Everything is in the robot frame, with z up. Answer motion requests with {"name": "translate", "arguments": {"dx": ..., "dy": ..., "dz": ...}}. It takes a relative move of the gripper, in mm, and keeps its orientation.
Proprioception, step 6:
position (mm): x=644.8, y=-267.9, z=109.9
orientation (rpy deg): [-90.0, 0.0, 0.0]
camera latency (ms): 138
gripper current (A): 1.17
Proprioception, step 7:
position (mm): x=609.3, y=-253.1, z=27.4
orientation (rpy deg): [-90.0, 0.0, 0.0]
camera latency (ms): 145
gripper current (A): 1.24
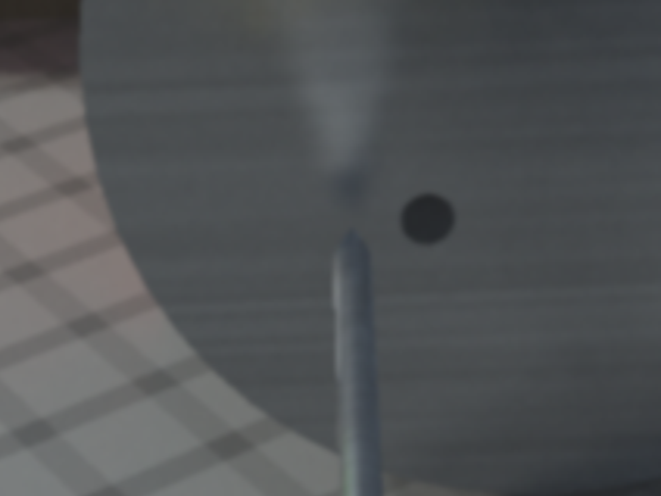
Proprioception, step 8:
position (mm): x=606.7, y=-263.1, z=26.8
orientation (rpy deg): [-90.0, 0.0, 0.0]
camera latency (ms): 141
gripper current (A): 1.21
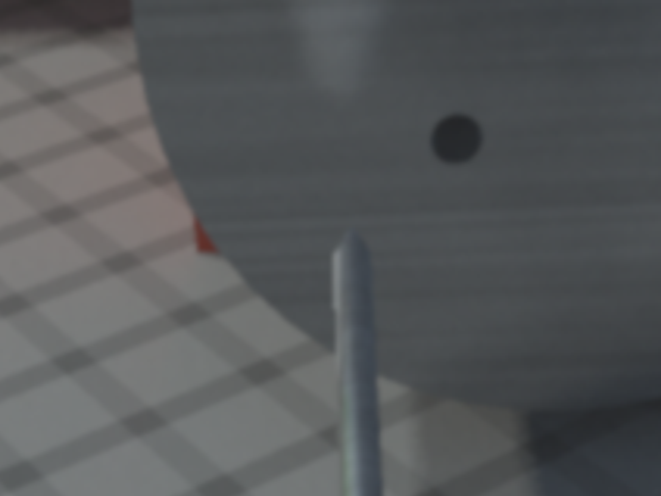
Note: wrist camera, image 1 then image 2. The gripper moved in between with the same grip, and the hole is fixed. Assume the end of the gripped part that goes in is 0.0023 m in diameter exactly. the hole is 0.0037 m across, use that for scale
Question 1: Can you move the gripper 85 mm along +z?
{"name": "translate", "arguments": {"dx": 0.0, "dy": 0.0, "dz": 85.0}}

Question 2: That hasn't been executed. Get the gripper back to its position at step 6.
{"name": "translate", "arguments": {"dx": 38.1, "dy": -4.8, "dz": 83.1}}

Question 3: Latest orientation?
[-90.0, 0.0, 0.0]
